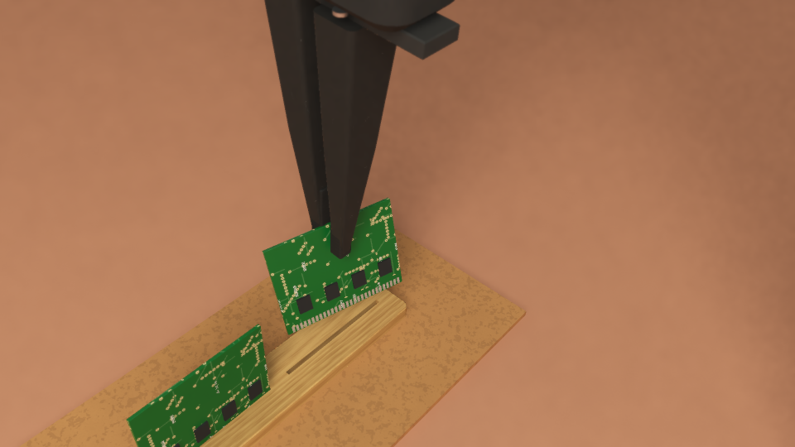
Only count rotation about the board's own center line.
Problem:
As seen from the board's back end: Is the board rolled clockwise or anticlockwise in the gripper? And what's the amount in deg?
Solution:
18° clockwise
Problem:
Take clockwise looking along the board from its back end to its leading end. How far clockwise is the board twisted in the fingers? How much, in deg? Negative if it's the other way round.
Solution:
18
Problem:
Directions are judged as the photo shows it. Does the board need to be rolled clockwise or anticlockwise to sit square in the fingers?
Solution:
Anticlockwise
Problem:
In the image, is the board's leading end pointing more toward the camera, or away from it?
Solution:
Away
